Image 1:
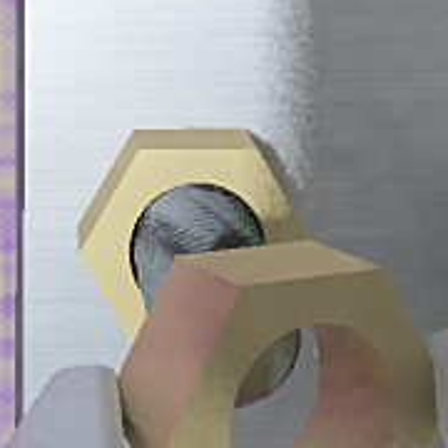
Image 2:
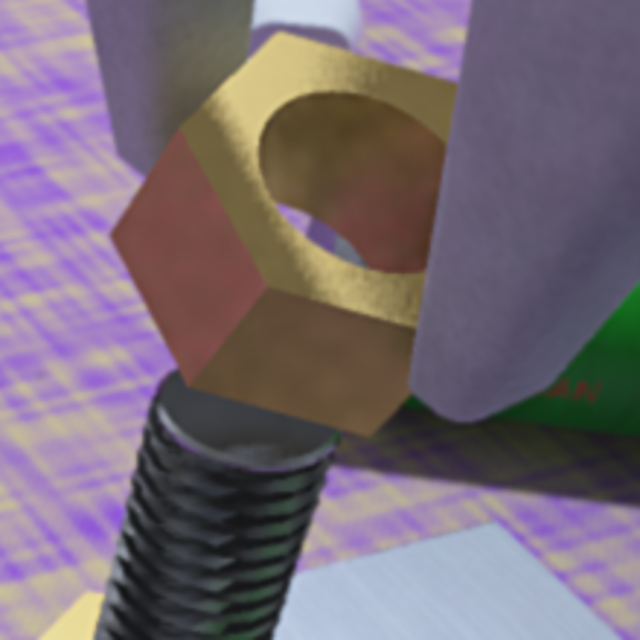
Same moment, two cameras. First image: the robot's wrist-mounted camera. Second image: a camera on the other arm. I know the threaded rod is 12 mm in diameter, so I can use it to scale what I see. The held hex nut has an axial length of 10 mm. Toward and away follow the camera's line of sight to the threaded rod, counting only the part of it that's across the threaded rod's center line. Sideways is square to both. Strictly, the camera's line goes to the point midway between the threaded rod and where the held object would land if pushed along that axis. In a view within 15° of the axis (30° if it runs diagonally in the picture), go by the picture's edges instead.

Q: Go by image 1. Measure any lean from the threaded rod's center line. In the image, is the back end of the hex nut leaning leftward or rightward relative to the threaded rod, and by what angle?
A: Rightward, 21°

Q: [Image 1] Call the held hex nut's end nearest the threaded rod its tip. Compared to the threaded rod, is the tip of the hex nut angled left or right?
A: Left.
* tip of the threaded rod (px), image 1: x=228, y=338
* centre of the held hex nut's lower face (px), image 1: x=243, y=379
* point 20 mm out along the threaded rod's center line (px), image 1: x=262, y=434
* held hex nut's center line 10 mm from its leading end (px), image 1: x=313, y=419
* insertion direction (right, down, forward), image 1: [-0.08, -0.02, 1.00]
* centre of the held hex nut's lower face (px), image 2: x=281, y=286
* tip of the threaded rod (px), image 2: x=248, y=406
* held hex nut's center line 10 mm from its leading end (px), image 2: x=365, y=182
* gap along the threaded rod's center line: 9 mm
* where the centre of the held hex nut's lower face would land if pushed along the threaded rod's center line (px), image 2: x=247, y=406
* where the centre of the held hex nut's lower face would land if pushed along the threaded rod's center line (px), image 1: x=228, y=339

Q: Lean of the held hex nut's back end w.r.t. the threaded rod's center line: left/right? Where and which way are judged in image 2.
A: right

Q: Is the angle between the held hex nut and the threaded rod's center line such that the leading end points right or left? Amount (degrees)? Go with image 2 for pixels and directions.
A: 16 deg left
